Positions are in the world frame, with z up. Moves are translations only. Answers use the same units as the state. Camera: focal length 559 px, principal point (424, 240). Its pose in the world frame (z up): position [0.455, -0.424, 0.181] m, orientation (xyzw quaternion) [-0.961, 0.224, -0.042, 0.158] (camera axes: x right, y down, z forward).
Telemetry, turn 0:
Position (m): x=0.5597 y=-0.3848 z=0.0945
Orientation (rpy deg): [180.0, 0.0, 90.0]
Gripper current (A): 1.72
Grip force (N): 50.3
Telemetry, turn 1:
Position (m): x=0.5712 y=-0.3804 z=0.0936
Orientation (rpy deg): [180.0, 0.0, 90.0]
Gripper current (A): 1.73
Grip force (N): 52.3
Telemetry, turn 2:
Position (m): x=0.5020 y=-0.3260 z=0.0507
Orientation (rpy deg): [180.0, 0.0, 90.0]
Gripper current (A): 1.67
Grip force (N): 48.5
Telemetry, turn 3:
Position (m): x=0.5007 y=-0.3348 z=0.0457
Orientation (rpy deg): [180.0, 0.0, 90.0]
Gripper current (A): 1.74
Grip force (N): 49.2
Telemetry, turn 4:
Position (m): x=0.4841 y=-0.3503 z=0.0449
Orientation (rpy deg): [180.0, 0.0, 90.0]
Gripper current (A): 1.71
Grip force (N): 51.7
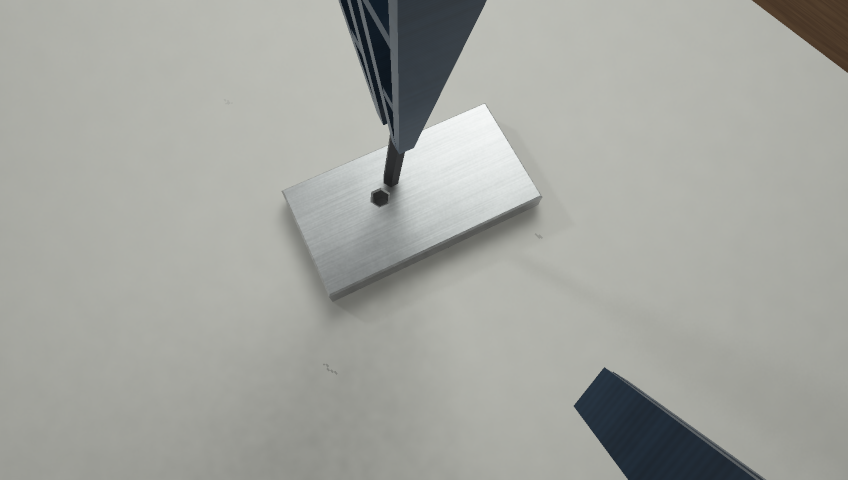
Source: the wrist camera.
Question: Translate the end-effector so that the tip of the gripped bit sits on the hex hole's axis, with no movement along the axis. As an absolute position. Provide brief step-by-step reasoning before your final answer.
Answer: Now at x=0.4841 y=-0.3503 z=0.0449
Move by x=-0.0058 y=-0.0040 z=0.0000
x: 0.4841 - 0.0058 = 0.4783
y: -0.3503 - 0.0040 = -0.3543
z: 0.0449 + 0.0000 = 0.0449
Answer: x=0.4783 y=-0.3543 z=0.0449

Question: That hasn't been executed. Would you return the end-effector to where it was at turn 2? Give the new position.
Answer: x=0.5020 y=-0.3260 z=0.0507
